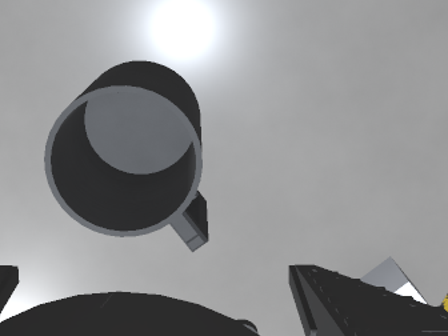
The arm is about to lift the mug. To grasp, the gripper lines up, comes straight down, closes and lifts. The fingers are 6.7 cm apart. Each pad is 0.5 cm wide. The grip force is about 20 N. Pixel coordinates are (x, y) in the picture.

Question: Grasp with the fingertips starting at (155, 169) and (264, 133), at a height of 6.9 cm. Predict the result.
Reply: It's held firmly, and lifts cleanly.
